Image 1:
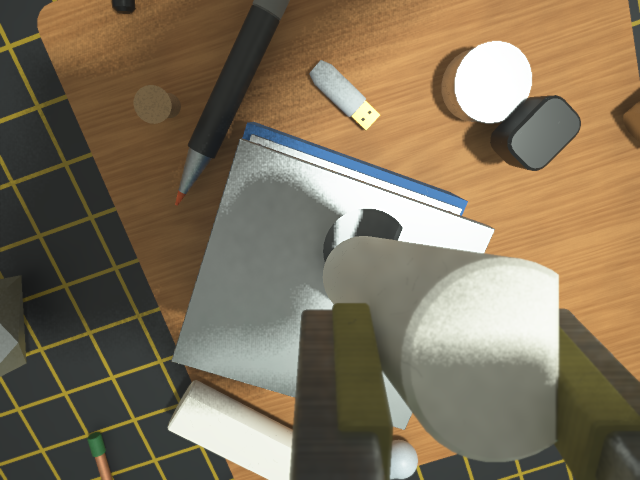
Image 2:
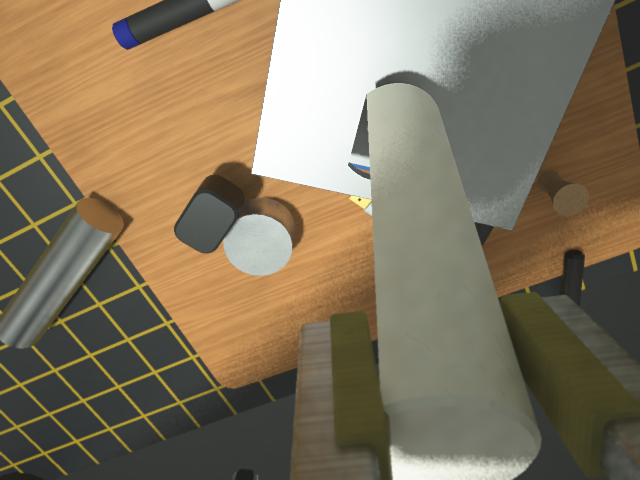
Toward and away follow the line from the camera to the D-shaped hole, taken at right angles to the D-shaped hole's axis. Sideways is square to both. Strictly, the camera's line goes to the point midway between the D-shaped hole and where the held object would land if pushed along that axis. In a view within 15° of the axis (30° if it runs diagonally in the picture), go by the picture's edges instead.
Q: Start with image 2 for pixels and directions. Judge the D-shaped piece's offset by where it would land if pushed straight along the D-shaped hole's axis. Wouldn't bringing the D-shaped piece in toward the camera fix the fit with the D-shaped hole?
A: No

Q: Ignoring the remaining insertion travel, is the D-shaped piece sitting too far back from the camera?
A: No.

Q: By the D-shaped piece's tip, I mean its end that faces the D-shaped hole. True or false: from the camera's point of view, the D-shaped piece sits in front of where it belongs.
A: True

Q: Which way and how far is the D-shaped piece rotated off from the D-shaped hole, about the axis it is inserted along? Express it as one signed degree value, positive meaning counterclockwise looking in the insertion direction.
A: +20°

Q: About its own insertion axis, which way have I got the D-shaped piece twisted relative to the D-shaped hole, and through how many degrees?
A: Counterclockwise, through 20 degrees.

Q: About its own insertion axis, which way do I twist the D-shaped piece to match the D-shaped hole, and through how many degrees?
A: Clockwise, through 20 degrees.

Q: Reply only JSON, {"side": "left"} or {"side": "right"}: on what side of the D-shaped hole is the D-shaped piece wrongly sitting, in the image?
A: {"side": "right"}

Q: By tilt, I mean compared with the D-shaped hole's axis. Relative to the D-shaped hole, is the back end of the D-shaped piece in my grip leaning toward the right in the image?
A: No

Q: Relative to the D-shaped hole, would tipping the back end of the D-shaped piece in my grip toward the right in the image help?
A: Yes

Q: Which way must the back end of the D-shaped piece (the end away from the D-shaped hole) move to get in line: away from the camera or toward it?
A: Toward it

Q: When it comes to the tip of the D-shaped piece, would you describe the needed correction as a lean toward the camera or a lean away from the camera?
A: Away
